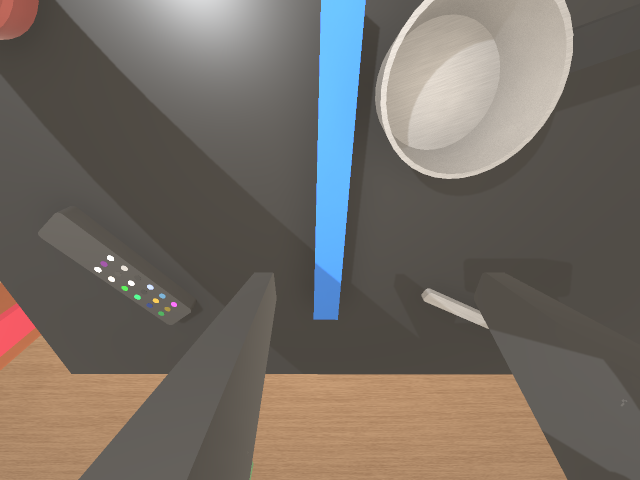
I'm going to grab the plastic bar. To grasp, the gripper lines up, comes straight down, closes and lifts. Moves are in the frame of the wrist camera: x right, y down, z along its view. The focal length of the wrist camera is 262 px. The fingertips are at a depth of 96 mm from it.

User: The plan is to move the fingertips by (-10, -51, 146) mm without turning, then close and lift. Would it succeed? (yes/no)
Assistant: yes
